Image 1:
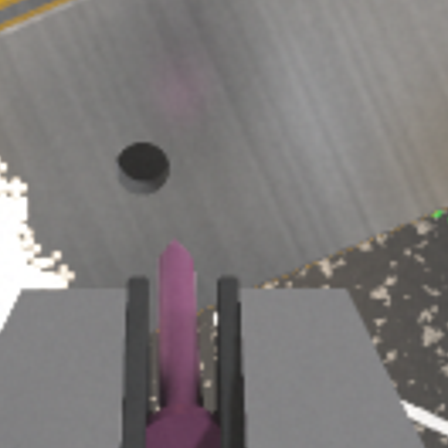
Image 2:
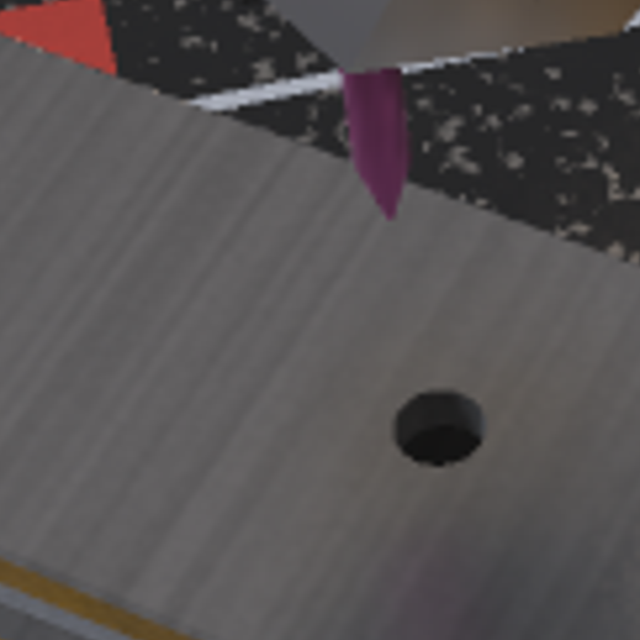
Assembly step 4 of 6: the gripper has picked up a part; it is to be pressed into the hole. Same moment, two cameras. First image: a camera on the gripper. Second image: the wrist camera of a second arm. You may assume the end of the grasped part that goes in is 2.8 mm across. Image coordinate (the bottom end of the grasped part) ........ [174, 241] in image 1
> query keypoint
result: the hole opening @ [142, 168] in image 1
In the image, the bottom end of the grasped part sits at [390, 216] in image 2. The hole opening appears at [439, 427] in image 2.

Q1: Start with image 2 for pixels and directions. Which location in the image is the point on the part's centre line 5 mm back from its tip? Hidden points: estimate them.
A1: [380, 146]
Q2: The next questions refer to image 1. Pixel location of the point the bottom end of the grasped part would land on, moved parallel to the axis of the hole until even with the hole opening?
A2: [175, 174]
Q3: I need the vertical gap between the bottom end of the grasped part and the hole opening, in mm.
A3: 14.1
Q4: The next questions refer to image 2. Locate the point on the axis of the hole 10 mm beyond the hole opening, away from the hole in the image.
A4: [425, 310]
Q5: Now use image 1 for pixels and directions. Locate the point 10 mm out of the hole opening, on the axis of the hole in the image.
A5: [138, 213]
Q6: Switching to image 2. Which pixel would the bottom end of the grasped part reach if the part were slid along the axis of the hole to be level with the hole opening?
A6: [412, 388]
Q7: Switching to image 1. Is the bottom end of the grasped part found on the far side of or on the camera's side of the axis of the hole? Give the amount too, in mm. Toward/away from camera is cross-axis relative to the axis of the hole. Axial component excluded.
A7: 0.4 mm to the far side
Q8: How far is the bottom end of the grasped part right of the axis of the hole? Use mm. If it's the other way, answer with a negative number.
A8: 2.9
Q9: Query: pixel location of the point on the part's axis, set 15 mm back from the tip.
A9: [178, 337]
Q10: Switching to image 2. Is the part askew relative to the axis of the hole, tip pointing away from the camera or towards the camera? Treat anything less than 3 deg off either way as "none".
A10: none
